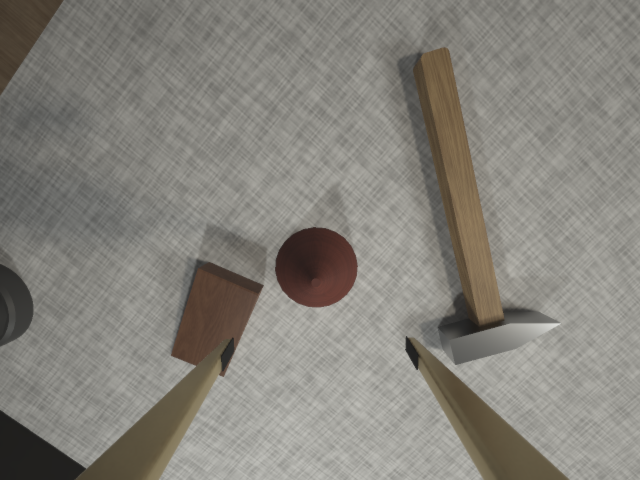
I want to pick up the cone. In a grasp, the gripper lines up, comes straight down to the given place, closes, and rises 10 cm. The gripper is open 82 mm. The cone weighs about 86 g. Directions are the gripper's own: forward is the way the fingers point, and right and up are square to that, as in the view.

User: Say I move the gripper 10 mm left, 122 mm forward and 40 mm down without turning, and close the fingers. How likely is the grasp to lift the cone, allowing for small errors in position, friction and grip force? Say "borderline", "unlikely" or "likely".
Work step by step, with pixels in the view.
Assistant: Open fingertips: (265, 316) and (353, 315)
Their height above the table: 25 mm
Way in: clear.
Between the pads: nothing. They close 15 mm to the side of it.
Answer: unlikely
